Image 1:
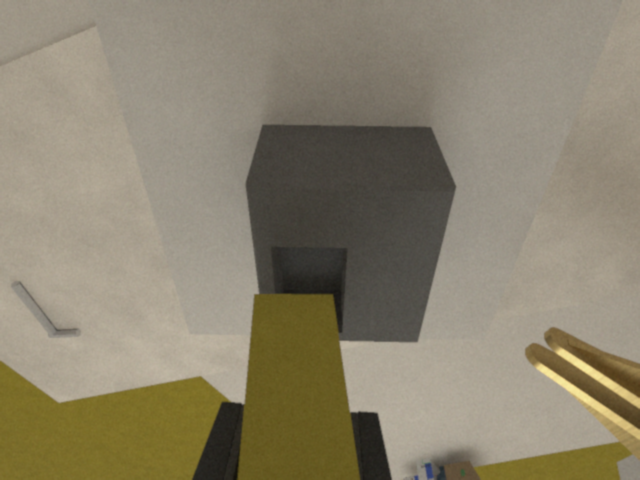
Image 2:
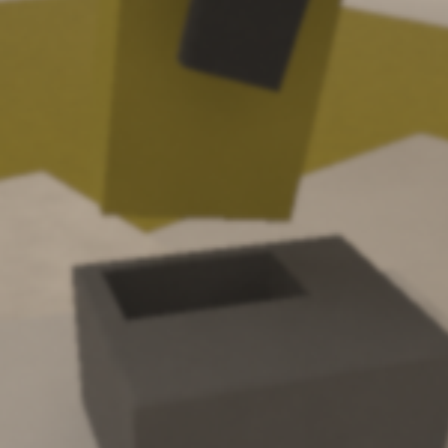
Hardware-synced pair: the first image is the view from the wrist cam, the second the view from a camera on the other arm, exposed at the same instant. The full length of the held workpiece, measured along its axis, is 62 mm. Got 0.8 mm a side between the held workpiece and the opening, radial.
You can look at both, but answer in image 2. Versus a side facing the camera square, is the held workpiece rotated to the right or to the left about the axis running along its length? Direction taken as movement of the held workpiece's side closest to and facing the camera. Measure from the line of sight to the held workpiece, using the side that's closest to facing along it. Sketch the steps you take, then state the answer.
Across its leading end, its midline runs from [93, 191] to [274, 199]
Square to the camera, that would run from [93, 179] to [279, 211]
So it's rolled about 17° to the right
So: right

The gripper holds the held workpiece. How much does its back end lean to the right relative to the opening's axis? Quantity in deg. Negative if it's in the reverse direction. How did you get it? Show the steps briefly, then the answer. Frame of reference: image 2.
Leading end at [187, 195]
20 mm back along its center line: [200, 111]
If it were straight, that would be at [188, 109]
The difference has a component of 11.9 px to the right
At about 4.53 px/mm, that's 11.9 / 4.53 = 2.6 mm
Its back end leans asin(2.6 / 20) = 7° that way, so its leading end points to the left
So: 7

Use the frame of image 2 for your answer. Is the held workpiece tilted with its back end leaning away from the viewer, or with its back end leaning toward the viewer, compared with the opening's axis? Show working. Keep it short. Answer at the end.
If it were straight, the held workpiece would be seen about 69° from end-on
It's seen about 66° from end-on
Its back end leans 69 - 66 = 3° toward the viewer, so its leading end points away from the viewer
So: toward

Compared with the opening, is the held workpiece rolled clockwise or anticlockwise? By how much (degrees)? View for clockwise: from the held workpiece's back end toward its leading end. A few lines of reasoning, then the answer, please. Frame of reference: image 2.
Across its leading end, its midline runs from [93, 191] to [274, 199]
Matched to the opening, that would run from [94, 194] to [272, 196]
So it's rolled about 4° clockwise
So: clockwise, 4°

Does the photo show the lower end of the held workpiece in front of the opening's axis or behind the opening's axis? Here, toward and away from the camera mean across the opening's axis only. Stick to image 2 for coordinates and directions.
behind

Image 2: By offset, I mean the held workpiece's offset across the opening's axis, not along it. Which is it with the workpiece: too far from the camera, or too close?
Too far from the camera, 4.3 mm.
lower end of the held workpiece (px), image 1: [291, 343]
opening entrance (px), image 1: [309, 293]
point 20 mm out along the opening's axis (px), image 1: [307, 337]
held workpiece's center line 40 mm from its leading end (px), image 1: [293, 459]
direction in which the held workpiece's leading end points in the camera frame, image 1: [-0.07, -0.55, 0.83]
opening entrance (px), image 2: [204, 283]
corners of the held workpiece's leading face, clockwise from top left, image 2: [86, 168], [260, 177], [290, 222], [101, 216]
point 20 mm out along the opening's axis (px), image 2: [205, 205]
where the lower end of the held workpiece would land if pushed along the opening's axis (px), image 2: [186, 274]
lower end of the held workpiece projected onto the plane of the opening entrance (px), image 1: [295, 298]
